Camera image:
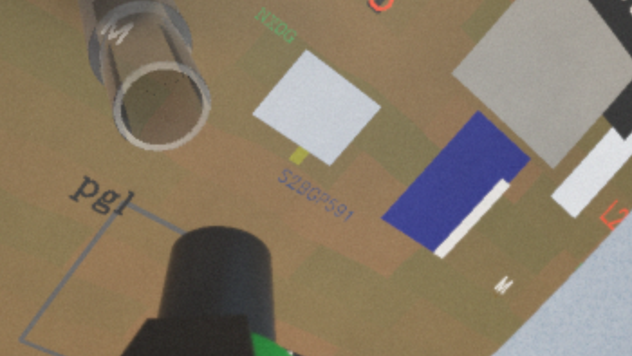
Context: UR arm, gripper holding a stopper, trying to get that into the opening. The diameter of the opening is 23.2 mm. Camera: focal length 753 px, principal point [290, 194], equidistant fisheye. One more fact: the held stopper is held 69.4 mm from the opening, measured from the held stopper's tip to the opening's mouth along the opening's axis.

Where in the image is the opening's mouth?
[162, 108]

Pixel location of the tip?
[220, 259]

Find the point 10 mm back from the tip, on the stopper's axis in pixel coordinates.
[217, 300]

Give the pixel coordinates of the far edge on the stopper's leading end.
[235, 289]

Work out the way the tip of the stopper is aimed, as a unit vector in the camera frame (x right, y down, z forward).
[0.00, -0.72, 0.69]

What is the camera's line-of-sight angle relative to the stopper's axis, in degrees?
51

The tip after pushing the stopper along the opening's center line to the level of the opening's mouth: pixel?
[162, 108]

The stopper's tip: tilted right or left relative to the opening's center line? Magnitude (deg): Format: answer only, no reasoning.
20 deg right

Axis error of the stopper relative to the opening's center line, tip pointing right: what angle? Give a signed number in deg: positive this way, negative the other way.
+20

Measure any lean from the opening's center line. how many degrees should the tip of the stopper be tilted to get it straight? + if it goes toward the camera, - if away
-8°

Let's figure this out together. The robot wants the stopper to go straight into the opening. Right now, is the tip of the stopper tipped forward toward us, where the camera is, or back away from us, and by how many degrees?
Forward toward us, 8 degrees.
